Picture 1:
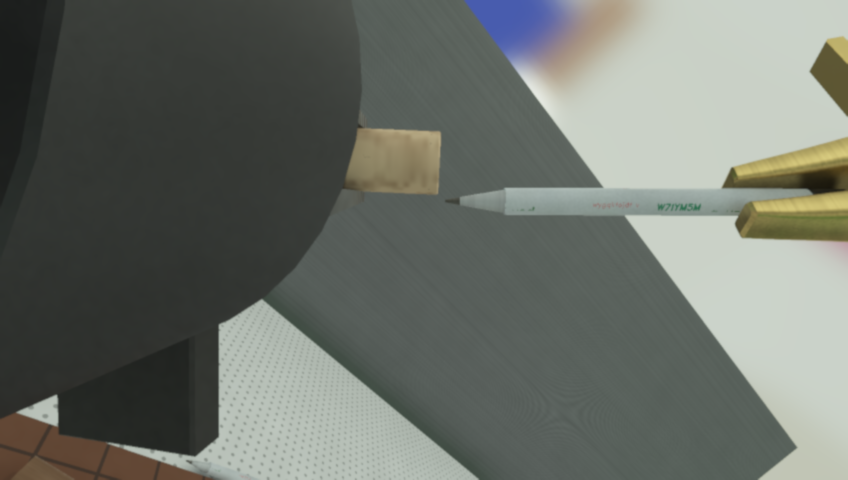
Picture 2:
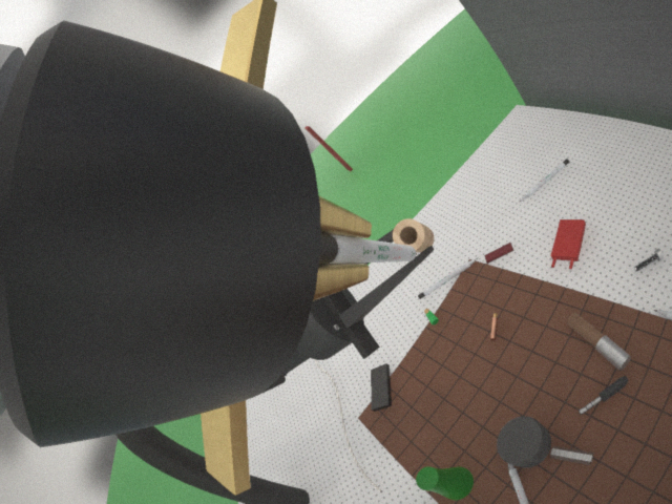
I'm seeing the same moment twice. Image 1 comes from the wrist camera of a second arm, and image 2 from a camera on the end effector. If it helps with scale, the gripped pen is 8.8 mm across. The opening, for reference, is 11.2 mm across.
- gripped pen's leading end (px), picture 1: [445, 201]
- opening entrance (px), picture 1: [439, 163]
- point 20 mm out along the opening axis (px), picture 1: [499, 166]
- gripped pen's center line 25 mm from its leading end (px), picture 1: [521, 201]
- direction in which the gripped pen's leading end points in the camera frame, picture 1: [-1.00, -0.01, 0.05]
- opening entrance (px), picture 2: [408, 235]
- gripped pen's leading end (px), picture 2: [416, 254]
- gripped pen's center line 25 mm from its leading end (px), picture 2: [405, 253]
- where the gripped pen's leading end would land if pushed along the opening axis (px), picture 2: [417, 254]
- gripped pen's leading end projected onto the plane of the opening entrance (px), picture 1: [437, 200]
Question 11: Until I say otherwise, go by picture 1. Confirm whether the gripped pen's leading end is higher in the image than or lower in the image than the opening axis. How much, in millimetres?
lower, 12.2 mm
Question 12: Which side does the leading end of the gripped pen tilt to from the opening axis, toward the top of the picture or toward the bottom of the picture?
down
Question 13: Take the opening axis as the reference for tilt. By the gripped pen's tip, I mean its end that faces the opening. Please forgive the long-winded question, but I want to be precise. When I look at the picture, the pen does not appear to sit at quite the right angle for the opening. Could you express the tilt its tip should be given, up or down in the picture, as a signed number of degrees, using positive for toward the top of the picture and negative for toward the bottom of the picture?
+2.4°
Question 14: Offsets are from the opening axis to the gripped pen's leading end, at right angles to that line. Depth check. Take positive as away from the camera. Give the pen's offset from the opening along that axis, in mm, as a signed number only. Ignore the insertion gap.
-3.3
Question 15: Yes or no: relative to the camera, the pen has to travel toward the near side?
No
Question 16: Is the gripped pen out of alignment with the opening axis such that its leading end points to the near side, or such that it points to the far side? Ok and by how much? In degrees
far side, 1.8°
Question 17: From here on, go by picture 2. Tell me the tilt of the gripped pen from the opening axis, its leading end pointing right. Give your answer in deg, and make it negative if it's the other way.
2.9
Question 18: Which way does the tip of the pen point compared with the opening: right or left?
Right
